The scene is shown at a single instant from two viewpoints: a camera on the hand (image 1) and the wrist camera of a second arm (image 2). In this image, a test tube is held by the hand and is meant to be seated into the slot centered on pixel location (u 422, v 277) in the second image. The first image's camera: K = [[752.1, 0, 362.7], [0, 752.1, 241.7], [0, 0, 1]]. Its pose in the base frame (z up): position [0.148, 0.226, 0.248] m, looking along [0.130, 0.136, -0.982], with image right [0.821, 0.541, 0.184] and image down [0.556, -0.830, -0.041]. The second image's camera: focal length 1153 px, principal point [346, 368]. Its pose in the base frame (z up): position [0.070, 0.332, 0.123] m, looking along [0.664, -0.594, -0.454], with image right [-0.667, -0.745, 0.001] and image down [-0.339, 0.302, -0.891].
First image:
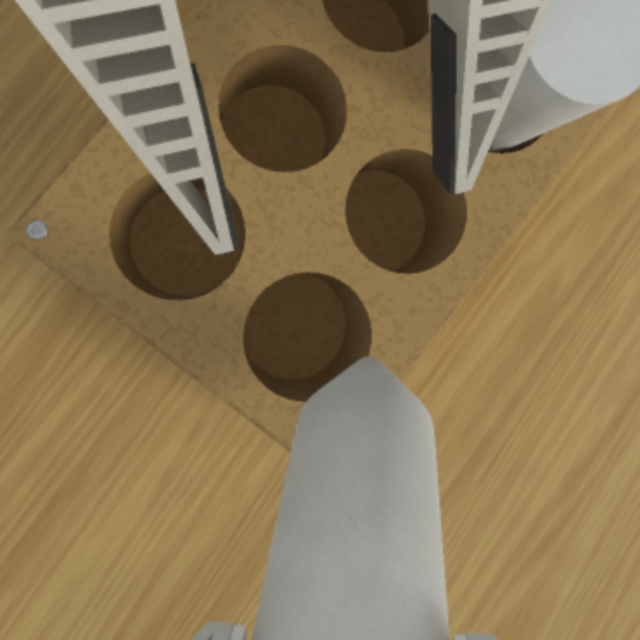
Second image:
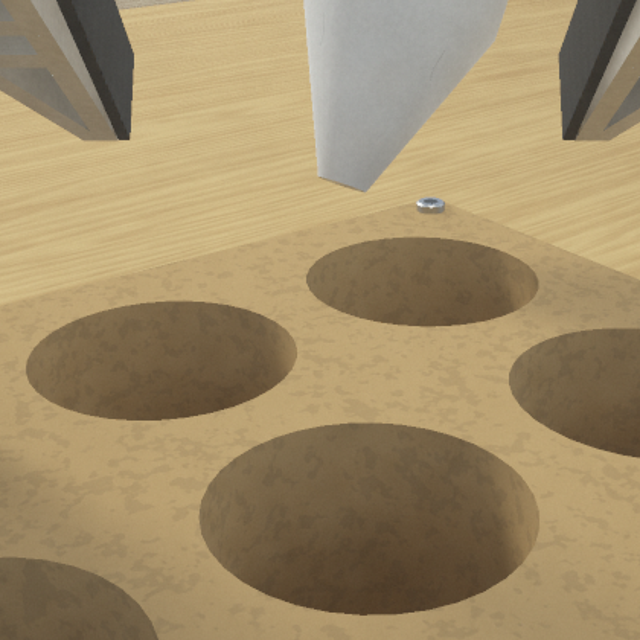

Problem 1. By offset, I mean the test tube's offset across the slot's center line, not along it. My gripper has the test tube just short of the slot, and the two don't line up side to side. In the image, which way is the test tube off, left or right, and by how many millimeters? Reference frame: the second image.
Left, 12 mm
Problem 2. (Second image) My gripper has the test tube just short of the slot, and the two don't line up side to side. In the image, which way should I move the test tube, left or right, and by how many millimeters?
Right, 12 mm
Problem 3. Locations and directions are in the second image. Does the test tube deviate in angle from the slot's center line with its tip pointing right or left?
Left
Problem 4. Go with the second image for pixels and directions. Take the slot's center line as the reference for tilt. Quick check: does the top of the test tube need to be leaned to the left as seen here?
Yes.
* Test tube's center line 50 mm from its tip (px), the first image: [359, 519]
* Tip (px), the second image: [342, 184]
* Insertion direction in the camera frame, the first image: [-0.18, 0.04, 0.98]
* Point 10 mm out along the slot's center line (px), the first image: [313, 340]
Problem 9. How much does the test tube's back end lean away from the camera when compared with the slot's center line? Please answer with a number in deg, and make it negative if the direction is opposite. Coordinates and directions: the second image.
22
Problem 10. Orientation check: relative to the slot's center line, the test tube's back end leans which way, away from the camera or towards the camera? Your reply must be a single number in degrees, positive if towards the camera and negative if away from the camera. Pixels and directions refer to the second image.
-22
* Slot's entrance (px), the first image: [308, 336]
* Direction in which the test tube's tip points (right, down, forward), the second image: [-0.31, 0.95, 0.09]
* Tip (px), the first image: [369, 369]
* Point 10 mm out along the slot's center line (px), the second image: [424, 209]
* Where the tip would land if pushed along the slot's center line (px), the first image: [361, 364]
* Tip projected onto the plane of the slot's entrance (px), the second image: [342, 250]
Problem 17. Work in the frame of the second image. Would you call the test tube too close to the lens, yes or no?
No
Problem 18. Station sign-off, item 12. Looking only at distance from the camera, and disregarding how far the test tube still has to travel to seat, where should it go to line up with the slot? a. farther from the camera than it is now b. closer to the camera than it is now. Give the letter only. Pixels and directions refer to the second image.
b
